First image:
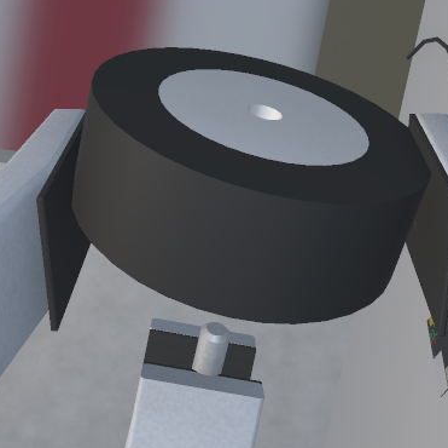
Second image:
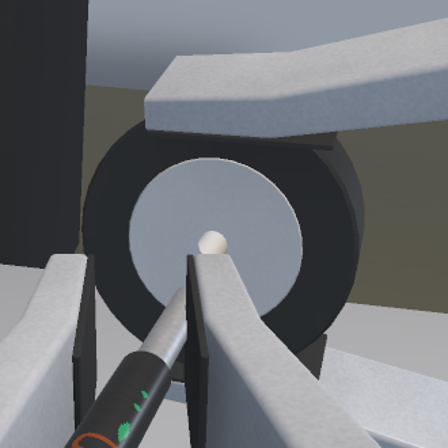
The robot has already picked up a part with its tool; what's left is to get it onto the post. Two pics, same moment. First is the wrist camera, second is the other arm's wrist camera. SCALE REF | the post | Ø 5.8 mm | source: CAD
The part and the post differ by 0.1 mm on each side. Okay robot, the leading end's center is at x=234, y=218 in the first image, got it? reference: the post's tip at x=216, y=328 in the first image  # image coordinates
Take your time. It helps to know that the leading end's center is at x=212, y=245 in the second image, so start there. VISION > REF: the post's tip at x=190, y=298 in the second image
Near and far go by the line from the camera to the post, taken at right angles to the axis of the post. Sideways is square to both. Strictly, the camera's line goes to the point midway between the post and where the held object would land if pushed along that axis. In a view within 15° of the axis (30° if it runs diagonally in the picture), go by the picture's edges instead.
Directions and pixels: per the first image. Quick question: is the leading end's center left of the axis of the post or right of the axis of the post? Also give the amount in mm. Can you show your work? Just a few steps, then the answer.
Leading end at x=234, y=218, post at x=216, y=328
Gap along the axis ≈ 23.6 mm
Pushed straight on, it lands at x=210, y=323
Its miss has a component of 7.7 px left
Scale that way ≈ 5.22 px/mm
Offset = 7.7 / 5.22 = 1.5 mm
Answer: 1.5 mm left

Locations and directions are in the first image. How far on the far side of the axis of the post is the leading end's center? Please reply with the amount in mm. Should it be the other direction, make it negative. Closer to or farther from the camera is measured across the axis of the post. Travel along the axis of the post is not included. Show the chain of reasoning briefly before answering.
The first image: leading end at x=234, y=218, post at x=216, y=328
The second image: leading end at x=212, y=245, post at x=190, y=298
Let g be the gap along the axis, d the offset away from the first image's camera, and s the offset to the right in the first image
s ≈ -1.5 mm
In the first image it looks 19.3 mm out along the axis: 0.79 g + 0.62 d = 19.3
In the second image it looks -1.7 mm across the axis (right is positive): -0.85 d + 0.53 s = -1.7
Solving: g = 23.6 mm, d = 1.1 mm
Answer: 1.1

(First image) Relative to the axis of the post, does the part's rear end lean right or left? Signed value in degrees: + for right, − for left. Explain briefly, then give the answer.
Leading end at x=234, y=218
20 mm back along its center line: x=263, y=118
If it were straight, that would be at x=258, y=117
The difference has a component of 4.6 px right
At about 5.86 px/mm, that's 4.6 / 5.86 = 0.8 mm
Its rear end leans asin(0.8 / 20) = 2° that way, so its leading end points left
Answer: 2
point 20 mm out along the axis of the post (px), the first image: x=237, y=240
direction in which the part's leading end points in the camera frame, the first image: [-0.25, 0.90, 0.36]
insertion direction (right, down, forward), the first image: [-0.21, 0.91, 0.37]
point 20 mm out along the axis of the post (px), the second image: x=214, y=258
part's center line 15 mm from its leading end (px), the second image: x=227, y=223
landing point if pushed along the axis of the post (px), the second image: x=184, y=290
